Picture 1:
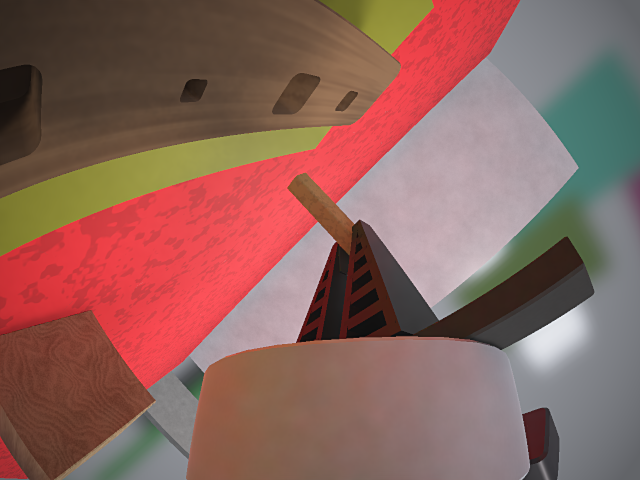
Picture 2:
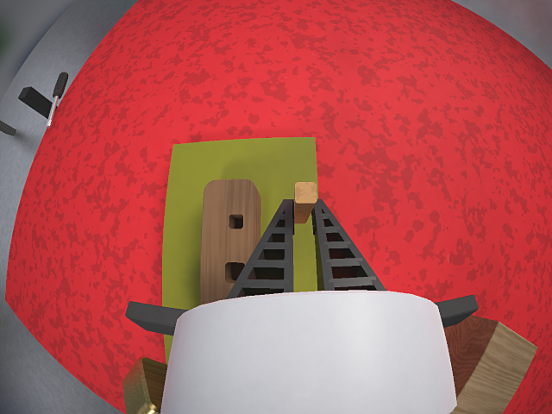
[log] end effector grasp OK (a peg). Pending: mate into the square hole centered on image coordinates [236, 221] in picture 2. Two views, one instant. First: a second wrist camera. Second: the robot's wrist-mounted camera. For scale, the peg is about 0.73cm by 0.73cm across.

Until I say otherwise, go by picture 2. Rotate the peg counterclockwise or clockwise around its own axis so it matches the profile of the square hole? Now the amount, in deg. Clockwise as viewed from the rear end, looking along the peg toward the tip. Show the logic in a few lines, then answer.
Across its tip, its midline runs from x=293, y=217 to x=306, y=216
Matched to the square hole, that would run from x=293, y=217 to x=306, y=216
So it's rolled about 0°
Answer: 0°

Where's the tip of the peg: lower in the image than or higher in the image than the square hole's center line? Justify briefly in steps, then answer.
Tip at x=299, y=217, square hole at x=236, y=221
Gap along the axis ≈ 2.4 mm
Pushed straight in, it lands at x=299, y=217
Its miss has a component of 3.2 px toward the top of the picture
Scale that way ≈ 1.79 px/mm
Offset = 3.2 / 1.79 = 1.8 mm
Answer: higher

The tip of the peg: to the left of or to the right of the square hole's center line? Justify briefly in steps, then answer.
Tip at x=299, y=217, square hole at x=236, y=221
Gap along the axis ≈ 2.4 mm
Pushed straight in, it lands at x=299, y=217
Its miss has a component of 63.9 px right
Scale that way ≈ 1.8 px/mm
Offset = 63.9 / 1.8 = 35.5 mm
Answer: right
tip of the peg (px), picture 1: x=296, y=180
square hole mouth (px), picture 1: x=346, y=101
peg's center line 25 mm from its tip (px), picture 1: x=342, y=229
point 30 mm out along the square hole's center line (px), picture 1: x=416, y=167
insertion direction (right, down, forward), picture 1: [-0.68, -0.73, 0.07]
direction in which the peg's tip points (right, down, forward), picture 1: [-0.67, -0.73, 0.07]
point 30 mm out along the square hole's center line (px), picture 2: x=221, y=211
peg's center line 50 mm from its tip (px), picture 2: x=305, y=193
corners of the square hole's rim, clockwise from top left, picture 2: x=229, y=214, x=243, y=214, x=243, y=228, x=228, y=228
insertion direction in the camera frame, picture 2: [0.06, 0.21, 0.98]
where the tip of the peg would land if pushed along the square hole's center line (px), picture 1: x=292, y=176
